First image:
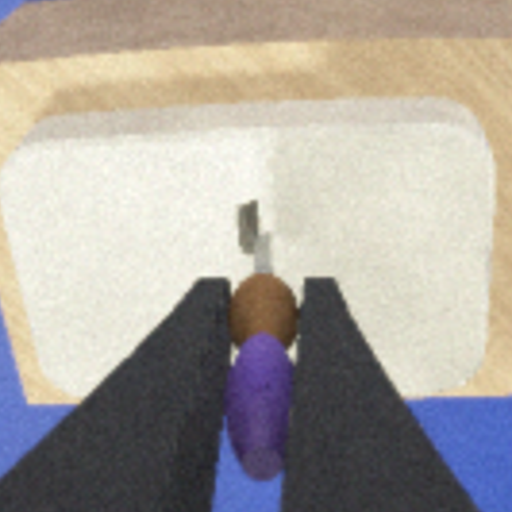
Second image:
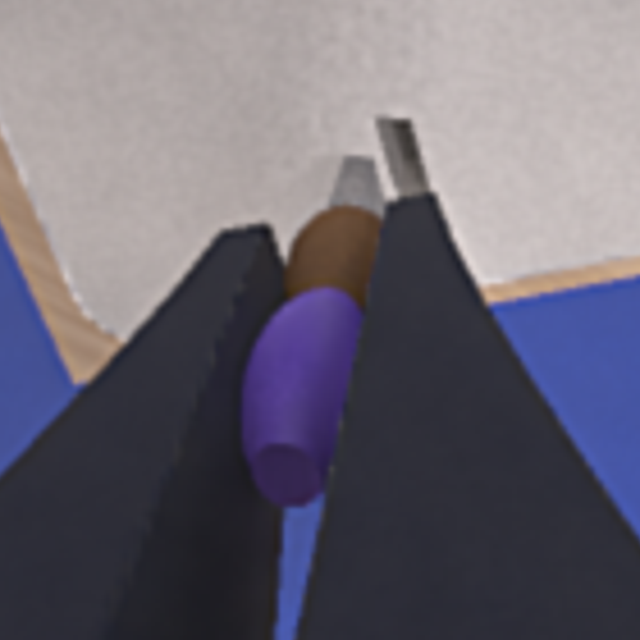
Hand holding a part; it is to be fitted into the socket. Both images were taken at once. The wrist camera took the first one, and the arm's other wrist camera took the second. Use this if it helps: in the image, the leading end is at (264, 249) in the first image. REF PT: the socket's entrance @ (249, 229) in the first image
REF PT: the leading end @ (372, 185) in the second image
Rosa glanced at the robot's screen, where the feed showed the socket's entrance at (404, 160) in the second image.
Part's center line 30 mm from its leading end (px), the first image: (262, 401)
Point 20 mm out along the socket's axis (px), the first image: (234, 308)
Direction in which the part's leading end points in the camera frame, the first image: [-0.03, -0.64, 0.76]
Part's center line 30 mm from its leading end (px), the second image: (312, 388)
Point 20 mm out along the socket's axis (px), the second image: (394, 290)
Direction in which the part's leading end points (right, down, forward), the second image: [0.11, -0.54, 0.84]
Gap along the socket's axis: 5 mm
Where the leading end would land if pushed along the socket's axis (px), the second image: (375, 159)
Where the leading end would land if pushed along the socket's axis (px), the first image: (266, 233)
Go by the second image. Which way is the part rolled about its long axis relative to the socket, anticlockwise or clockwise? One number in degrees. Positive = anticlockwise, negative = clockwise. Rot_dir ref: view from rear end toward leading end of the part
-1.7
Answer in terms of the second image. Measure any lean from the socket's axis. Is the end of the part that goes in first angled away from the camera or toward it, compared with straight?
away
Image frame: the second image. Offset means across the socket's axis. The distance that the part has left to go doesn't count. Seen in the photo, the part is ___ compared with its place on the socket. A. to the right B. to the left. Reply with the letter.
B
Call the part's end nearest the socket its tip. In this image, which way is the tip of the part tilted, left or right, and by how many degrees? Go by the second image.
Right, 4.7 degrees
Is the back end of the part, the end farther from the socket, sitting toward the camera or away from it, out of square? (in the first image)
Away from it
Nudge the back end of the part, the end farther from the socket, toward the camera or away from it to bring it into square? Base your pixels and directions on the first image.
Toward the camera
